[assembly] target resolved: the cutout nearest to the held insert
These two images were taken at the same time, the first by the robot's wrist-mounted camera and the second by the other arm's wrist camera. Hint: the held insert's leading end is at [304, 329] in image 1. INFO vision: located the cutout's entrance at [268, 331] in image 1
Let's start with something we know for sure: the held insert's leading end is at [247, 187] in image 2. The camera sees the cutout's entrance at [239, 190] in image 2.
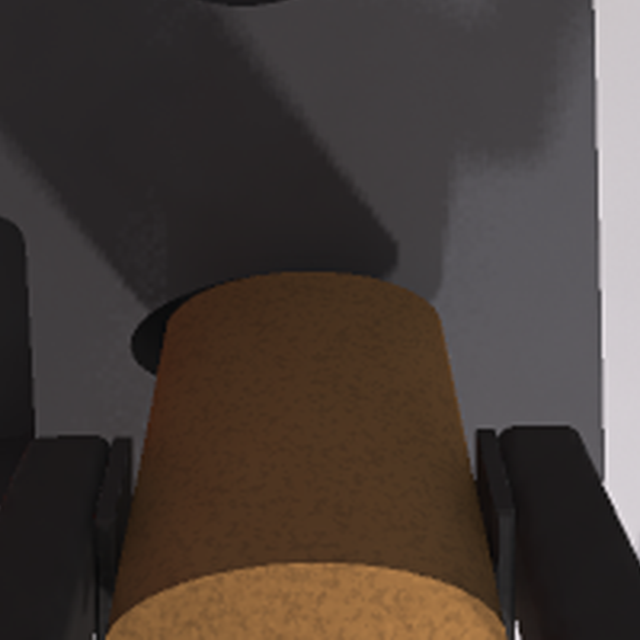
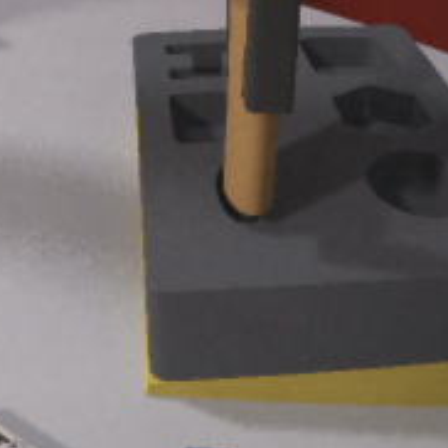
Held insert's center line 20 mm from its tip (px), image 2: [251, 127]
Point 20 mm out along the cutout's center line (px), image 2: [241, 135]

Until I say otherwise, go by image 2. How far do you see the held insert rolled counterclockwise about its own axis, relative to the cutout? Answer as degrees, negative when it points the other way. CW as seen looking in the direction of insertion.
-2

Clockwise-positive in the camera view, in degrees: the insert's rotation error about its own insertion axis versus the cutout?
2°

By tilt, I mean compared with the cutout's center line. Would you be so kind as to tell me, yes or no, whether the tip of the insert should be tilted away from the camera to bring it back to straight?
Yes
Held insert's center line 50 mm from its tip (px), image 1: [305, 580]
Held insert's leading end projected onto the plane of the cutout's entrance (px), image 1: [300, 314]

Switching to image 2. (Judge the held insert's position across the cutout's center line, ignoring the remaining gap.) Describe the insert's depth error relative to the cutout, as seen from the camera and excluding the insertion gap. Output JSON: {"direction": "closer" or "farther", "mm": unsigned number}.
{"direction": "closer", "mm": 4.0}

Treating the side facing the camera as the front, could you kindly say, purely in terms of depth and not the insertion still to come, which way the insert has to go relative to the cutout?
Toward the back
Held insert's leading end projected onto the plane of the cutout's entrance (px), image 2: [247, 198]

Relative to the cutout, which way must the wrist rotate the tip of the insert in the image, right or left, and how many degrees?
Right, 2 degrees

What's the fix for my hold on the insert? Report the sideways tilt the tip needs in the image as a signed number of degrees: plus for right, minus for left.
2°
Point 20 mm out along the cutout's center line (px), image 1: [284, 418]
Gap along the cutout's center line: 4.0 mm

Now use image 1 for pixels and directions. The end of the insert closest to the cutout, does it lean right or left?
It leans right.

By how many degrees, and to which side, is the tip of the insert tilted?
6° to the right
